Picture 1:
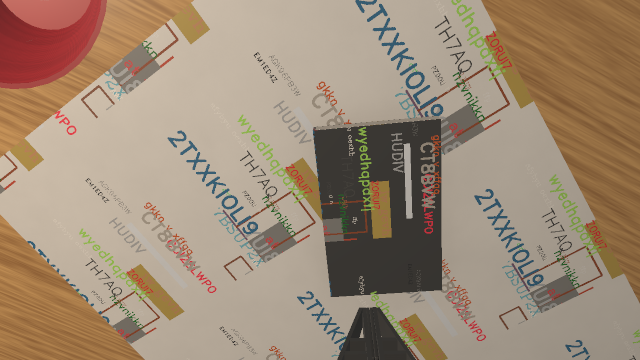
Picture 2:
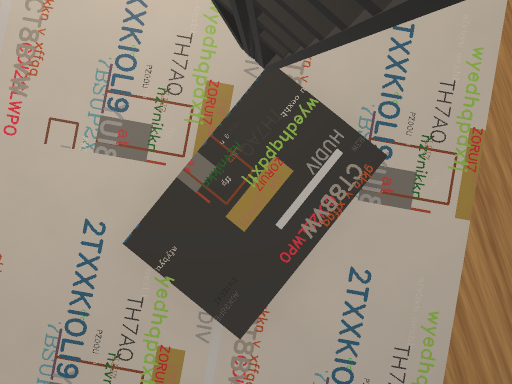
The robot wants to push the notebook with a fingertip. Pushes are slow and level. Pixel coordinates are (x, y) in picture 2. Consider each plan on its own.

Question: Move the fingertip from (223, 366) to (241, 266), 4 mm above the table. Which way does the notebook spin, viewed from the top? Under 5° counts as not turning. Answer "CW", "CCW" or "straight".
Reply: straight

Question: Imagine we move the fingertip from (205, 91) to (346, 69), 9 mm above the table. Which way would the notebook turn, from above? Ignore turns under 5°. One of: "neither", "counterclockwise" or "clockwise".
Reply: clockwise

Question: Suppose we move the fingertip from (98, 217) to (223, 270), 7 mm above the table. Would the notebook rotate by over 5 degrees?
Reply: Yes.

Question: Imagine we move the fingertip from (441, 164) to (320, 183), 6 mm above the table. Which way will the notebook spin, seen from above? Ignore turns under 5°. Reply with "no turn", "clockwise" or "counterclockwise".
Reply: counterclockwise

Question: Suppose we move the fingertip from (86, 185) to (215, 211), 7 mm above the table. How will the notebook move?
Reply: It slides, and turns counterclockwise by about 10° (seen from above).

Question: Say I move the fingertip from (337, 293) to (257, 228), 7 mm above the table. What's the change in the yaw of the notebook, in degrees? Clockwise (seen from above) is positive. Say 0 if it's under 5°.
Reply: 11

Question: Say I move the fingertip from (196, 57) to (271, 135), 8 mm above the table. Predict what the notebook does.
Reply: It slides, and turns clockwise by about 15° (seen from above).

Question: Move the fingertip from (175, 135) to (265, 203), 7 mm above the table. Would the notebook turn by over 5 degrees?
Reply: No.

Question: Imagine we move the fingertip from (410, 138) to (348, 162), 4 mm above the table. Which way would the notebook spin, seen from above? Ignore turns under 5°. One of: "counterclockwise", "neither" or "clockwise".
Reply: neither

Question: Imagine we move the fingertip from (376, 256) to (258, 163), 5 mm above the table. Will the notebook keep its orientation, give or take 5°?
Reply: No

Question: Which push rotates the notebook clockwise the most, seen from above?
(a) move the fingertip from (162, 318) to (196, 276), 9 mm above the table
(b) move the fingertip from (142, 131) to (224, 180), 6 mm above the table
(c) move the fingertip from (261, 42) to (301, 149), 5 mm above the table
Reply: (c)
